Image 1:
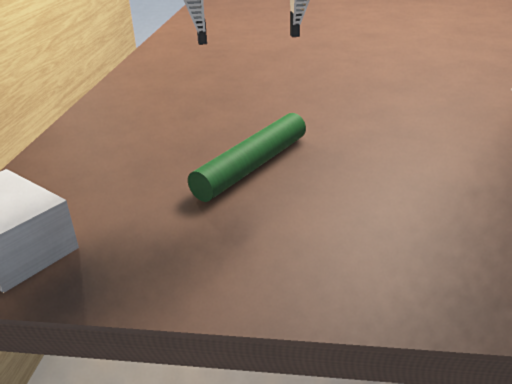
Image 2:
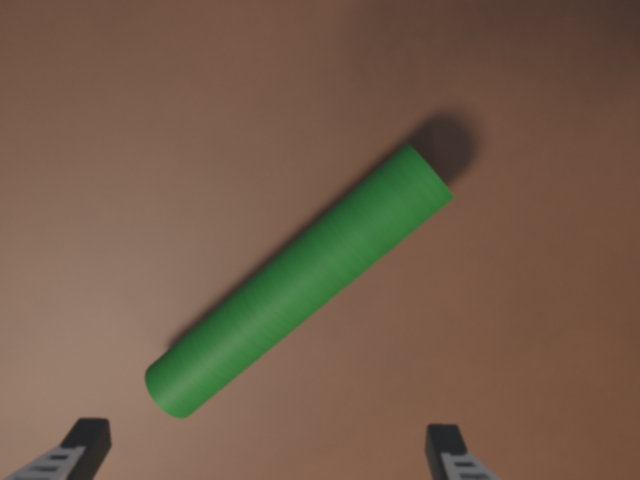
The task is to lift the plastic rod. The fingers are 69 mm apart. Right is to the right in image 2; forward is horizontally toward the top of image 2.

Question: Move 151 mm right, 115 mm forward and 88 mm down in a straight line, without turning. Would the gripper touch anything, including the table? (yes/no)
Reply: yes
